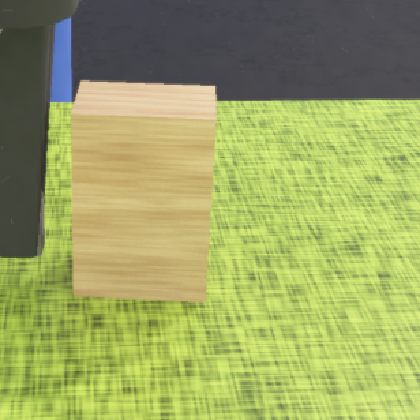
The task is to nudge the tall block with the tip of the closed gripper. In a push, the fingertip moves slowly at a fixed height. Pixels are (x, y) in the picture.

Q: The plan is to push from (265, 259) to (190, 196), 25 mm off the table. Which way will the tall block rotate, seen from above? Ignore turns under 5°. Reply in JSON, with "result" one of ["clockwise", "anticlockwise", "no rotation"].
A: {"result": "anticlockwise"}
